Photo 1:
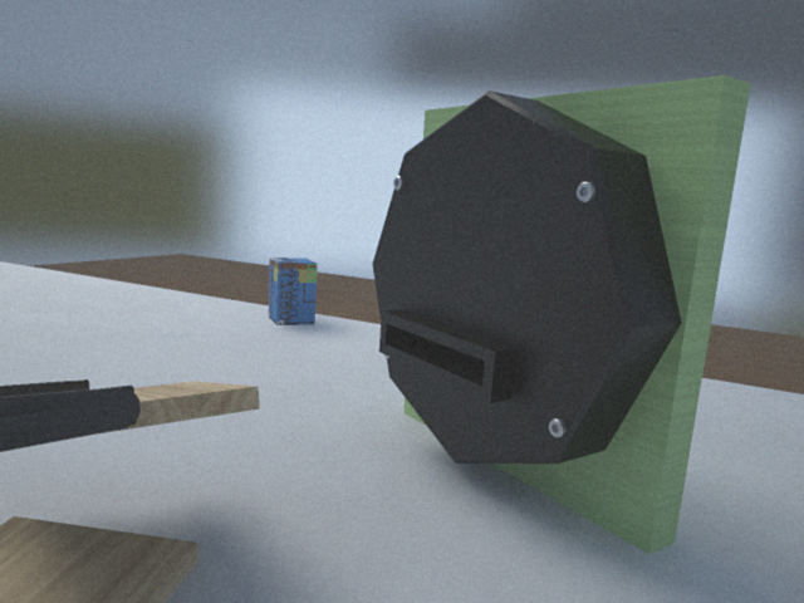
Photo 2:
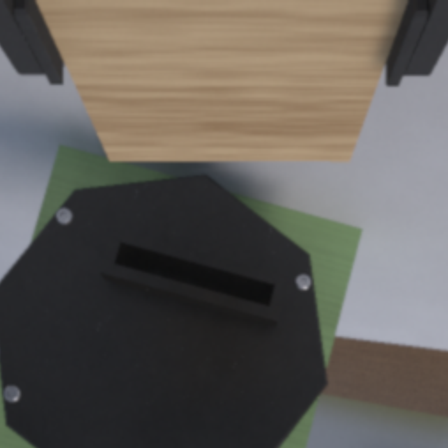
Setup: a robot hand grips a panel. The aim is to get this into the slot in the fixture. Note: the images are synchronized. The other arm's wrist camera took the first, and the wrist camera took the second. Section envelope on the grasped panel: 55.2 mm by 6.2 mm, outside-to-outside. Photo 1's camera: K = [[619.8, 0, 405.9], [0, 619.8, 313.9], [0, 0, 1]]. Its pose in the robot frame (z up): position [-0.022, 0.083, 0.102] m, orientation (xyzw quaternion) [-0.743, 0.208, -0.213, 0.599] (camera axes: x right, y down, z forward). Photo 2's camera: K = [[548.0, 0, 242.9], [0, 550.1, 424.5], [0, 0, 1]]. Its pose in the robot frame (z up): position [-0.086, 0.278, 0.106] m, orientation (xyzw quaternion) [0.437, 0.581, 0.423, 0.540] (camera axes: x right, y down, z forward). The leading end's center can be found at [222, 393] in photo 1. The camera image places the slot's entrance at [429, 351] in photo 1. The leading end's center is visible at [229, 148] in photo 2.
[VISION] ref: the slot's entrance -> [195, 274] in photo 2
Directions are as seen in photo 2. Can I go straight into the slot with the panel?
Not yet. Swing the panel's rear end 2° to the right, pivoting on its leading end. Roll it 15° clockwise, as seen from its rear end. Shift the panel 12.1 mm to the left and 5.4 mm nearer to the camera. Then push it straight in.
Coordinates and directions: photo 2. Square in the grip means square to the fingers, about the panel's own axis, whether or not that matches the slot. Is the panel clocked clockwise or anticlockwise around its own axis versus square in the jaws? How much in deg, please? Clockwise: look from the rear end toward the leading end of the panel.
0°
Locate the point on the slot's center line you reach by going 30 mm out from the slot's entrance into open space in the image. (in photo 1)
[355, 359]
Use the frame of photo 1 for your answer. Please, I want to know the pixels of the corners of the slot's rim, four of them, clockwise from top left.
[386, 323], [484, 361], [482, 386], [385, 344]
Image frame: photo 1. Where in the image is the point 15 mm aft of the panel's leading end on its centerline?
[172, 400]
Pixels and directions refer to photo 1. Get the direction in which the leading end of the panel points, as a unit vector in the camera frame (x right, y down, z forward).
[0.80, -0.05, 0.60]
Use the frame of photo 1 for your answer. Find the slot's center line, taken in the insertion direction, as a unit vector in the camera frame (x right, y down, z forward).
[0.82, -0.05, 0.57]
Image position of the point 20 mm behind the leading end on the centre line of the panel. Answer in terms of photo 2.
[227, 91]
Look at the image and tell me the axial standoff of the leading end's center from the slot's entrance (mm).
70.5
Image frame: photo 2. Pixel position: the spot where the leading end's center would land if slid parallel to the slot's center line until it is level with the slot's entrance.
[227, 257]
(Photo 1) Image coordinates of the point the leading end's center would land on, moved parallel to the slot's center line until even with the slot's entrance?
[412, 369]
